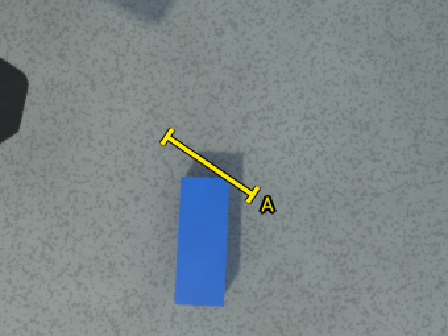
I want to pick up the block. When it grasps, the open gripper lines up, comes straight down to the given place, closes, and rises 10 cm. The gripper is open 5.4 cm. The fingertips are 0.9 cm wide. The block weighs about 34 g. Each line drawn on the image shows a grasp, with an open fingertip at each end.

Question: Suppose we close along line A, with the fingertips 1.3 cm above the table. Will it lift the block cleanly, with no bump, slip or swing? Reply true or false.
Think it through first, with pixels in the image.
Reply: Open fingertips: [167, 136] and [252, 194]
Way in: clear.
The fingers overlap it by 1.2 cm from their tips.
They meet a corner or a slope.
That's too steep for friction to hold.
Answer: false
